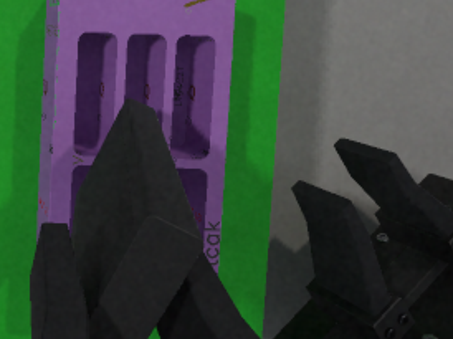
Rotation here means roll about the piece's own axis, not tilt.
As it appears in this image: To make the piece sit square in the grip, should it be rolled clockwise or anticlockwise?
anticlockwise
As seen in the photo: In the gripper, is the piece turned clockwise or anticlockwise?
clockwise
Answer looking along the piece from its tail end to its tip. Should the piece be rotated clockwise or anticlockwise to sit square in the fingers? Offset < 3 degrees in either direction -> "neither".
anticlockwise
